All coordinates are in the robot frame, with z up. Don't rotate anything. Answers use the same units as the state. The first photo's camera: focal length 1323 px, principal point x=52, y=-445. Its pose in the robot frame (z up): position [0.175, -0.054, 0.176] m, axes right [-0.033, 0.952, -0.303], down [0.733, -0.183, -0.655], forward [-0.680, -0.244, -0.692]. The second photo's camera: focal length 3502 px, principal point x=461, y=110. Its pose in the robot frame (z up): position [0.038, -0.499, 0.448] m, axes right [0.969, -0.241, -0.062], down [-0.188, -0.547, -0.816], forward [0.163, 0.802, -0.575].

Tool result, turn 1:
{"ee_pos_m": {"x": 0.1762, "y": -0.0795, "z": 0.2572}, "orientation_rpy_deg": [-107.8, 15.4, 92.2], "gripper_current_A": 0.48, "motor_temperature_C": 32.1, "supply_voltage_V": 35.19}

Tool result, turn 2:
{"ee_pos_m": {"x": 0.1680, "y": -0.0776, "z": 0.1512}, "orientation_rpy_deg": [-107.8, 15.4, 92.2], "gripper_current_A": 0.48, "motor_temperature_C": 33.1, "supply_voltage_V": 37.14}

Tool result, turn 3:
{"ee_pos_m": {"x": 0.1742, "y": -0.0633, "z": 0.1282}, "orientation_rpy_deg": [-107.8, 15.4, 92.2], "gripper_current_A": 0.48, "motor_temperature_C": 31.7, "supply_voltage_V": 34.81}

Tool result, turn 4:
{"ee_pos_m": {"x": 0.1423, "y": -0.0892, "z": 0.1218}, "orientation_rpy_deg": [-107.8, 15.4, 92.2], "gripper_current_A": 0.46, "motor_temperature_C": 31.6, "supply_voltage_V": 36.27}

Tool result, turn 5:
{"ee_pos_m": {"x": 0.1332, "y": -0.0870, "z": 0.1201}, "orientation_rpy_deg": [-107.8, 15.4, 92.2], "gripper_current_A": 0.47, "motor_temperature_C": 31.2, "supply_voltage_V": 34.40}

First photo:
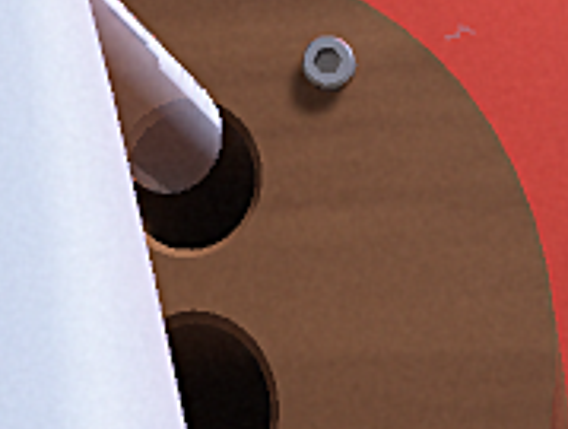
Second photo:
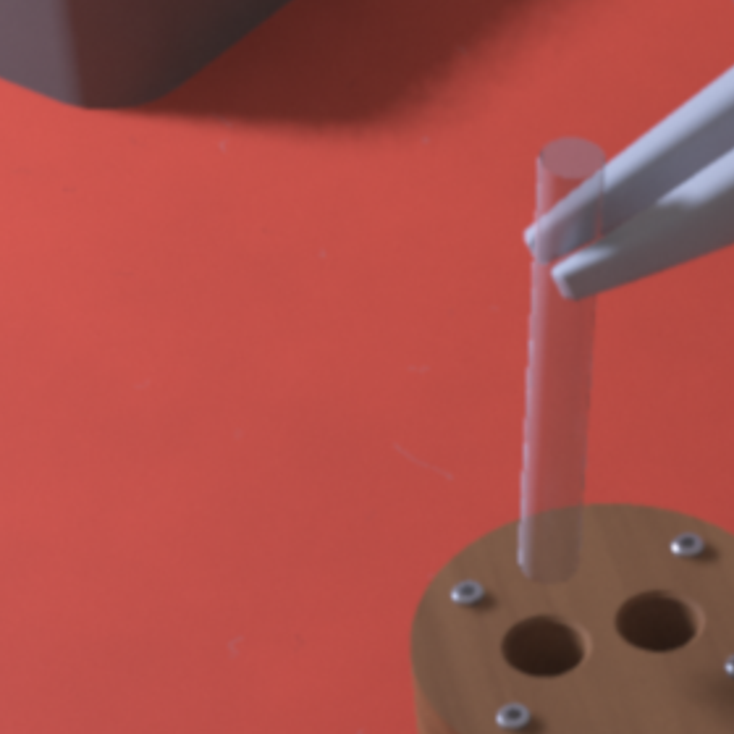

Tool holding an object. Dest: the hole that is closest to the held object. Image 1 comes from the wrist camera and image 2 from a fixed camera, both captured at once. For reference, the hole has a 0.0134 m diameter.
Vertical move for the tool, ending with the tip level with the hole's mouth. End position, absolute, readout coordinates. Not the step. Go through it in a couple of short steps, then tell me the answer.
Now at {"x": 0.1332, "y": -0.0870, "z": 0.1201}
Move by {"x": 0.0000, "y": 0.0000, "z": -0.0157}
x: 0.1332 + 0.0000 = 0.1332
y: -0.0870 + 0.0000 = -0.0870
z: 0.1201 - 0.0157 = 0.1044
So: {"x": 0.1332, "y": -0.0870, "z": 0.1044}

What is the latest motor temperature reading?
31.2 C

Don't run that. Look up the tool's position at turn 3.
{"x": 0.1742, "y": -0.0633, "z": 0.1282}

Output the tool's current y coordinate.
-0.0870
